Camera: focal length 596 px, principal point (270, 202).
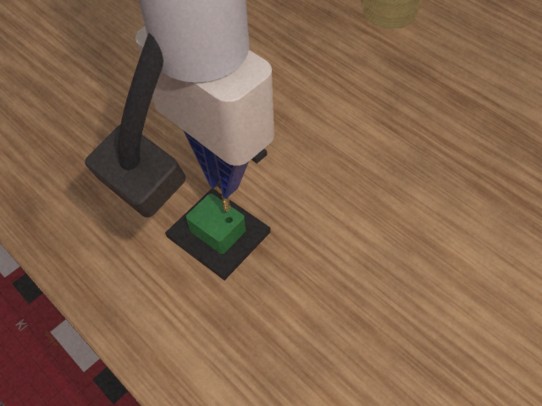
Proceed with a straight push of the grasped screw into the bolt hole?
Yes. It's lined up and straight, so push it straight in.
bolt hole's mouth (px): (228, 219)
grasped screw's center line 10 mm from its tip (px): (225, 201)
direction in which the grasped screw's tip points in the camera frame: [0.03, 0.56, 0.83]
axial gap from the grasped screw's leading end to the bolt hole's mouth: 17.8 mm
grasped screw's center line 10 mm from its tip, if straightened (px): (225, 201)
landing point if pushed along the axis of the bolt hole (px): (228, 219)
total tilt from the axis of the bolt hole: 0°
